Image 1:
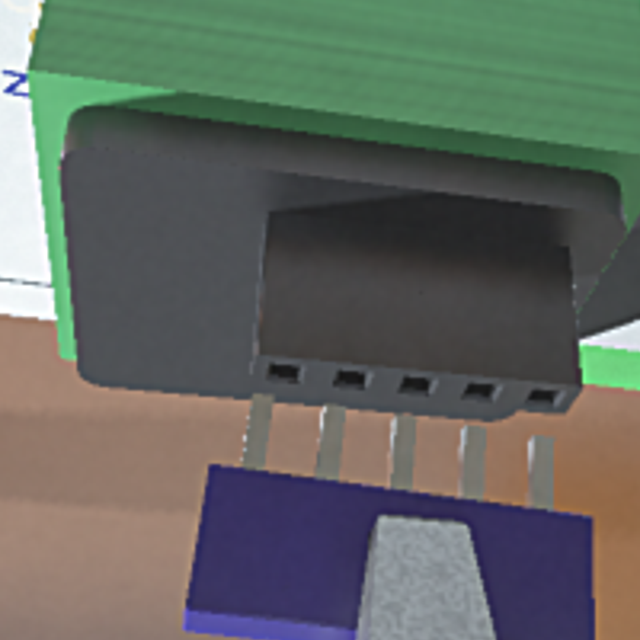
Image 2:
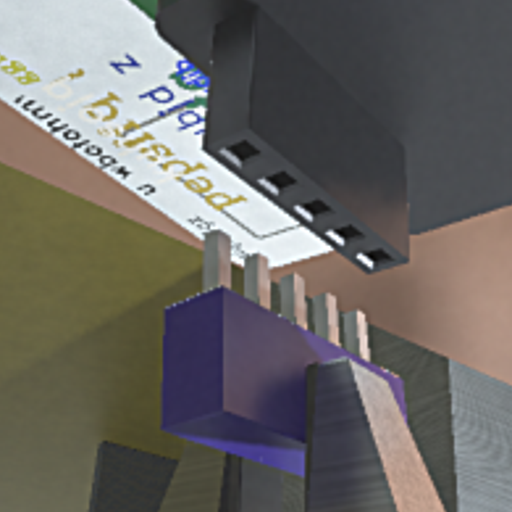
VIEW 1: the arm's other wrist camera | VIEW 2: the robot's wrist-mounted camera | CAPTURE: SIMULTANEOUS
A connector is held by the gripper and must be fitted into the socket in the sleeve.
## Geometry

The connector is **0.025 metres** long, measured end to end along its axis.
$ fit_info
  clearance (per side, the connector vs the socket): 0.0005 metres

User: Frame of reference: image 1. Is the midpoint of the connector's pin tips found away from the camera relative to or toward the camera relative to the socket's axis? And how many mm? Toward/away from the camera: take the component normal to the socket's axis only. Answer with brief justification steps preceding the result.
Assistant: Image 1: leading end at (404,419), socket at (417,386)
Image 2: leading end at (291,278), socket at (315,210)
Let g be the gap along the axis, d the offset away from image 1's camera, and s the offset to the right in image 1
s ≈ -1.6 mm
In image 1 it looks 3.7 mm out along the axis: 0.88 g + 0.48 d = 3.7
In image 2 it looks 9.5 mm out along the axis: 0.85 g - 0.39 d - 0.36 s = 9.5
Solving: g = 7.6 mm, d = -6.3 mm
Answer: Toward, 6.3 mm
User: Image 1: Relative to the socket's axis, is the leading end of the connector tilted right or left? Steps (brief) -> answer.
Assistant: Leading end at (404,419)
10 mm back along its center line: (398,504)
If it were straight, that would be at (404,503)
The difference has a component of 6.7 px left
At about 9.27 px/mm, that's 6.7 / 9.27 = 0.7 mm
Its tail end leans asin(0.7 / 10) = 4° that way, so its leading end points right
Answer: Right
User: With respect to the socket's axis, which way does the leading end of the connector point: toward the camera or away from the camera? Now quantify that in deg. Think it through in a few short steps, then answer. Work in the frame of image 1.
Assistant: Leading end at (404,419)
10 mm back along its center line: (398,504)
If it were straight, that would be at (404,503)
The difference has a component of 1.5 px away from the camera
At about 3.64 px/mm, that's 1.5 / 3.64 = 0.4 mm
Its tail end leans asin(0.4 / 10) = 2° that way, so its leading end points toward the camera
Answer: Toward, 2 deg
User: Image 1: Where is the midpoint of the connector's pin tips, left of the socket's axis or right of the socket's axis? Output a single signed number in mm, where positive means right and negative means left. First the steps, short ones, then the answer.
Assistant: Leading end at (404,419), socket at (417,386)
Gap along the axis ≈ 7.7 mm
Pushed straight in, it lands at (404,361)
Its miss has a component of 13.3 px left
Scale that way ≈ 8.44 px/mm
Offset = 13.3 / 8.44 = 1.6 mm
Answer: -1.6
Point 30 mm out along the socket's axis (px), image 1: (420,634)
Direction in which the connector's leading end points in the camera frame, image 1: [0.06, -0.87, 0.50]
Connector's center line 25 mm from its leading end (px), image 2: (301,459)
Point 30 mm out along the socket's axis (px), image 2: (310,423)
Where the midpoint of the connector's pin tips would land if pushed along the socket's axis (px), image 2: (293,230)
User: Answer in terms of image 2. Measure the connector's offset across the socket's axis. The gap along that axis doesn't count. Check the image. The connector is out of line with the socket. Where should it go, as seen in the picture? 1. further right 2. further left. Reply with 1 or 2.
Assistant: 1
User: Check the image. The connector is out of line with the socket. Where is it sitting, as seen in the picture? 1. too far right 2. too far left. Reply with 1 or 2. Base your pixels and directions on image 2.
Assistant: 2
